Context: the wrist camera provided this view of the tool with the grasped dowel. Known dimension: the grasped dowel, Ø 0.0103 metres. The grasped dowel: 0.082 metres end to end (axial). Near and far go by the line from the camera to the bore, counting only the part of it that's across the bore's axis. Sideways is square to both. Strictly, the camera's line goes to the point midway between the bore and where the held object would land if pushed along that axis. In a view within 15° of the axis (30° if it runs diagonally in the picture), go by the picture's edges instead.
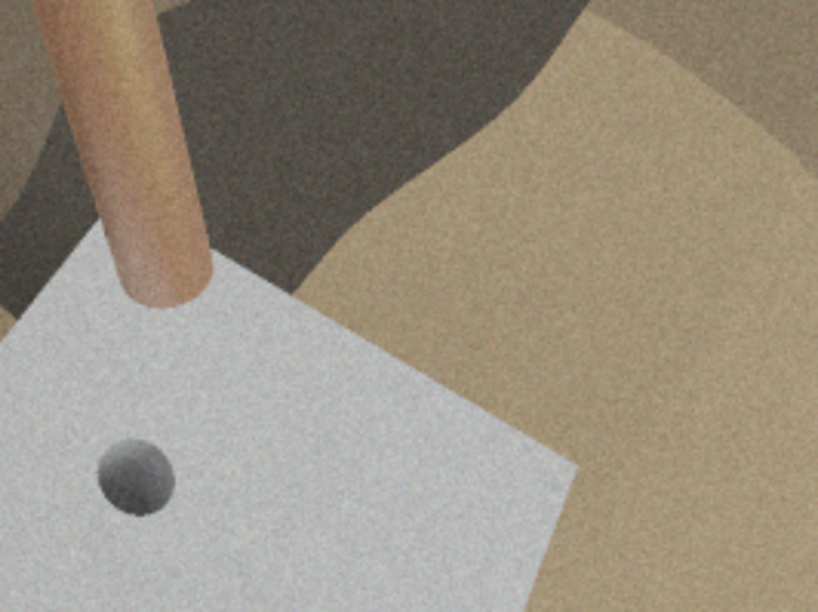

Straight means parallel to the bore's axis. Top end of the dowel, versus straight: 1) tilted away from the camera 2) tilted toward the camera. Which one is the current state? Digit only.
1

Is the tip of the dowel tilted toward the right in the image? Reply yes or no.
yes

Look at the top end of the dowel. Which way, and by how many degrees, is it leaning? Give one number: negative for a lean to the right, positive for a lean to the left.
+20°

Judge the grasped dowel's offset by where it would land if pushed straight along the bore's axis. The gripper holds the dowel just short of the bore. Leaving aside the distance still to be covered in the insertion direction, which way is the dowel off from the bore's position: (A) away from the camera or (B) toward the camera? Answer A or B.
A

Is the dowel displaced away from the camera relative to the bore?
Yes

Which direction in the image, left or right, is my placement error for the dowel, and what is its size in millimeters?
Left, 4 mm
